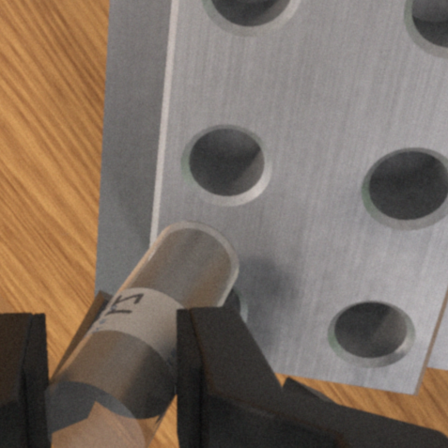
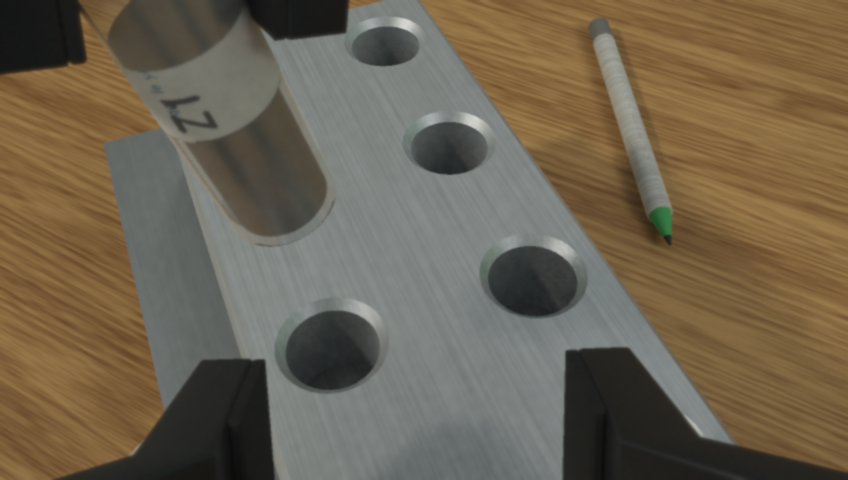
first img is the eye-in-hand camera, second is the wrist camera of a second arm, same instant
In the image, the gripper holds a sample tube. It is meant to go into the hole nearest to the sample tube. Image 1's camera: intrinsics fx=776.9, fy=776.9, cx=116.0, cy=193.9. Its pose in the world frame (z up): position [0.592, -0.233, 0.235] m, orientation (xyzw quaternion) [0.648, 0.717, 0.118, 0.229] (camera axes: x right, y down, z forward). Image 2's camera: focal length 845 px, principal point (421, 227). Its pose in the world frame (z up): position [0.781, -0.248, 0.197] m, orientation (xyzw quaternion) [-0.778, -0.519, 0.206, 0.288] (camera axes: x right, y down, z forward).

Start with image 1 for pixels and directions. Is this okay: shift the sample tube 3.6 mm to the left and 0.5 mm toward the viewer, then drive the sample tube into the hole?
Not yet. That move goes the wrong way. Tilt the sample tube's back end 13° to the right, pivoting on its leading end. Move the sample tube 3.6 mm to the right and 0.5 mm toward the viewer. Then push it straight in.
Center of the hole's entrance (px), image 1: (226, 166)
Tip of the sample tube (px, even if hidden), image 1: (197, 257)
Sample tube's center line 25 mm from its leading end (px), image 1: (155, 324)
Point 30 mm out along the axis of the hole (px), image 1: (218, 223)
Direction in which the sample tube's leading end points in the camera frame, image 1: [0.40, -0.44, 0.81]
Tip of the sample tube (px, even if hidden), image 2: (285, 203)
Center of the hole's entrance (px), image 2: (331, 343)
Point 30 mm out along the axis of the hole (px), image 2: (315, 250)
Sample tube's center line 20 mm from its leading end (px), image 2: (237, 124)
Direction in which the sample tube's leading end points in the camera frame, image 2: [0.23, 0.57, 0.79]
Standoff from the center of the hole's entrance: 44.5 mm
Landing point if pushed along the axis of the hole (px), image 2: (315, 350)
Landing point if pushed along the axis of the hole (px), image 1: (212, 166)
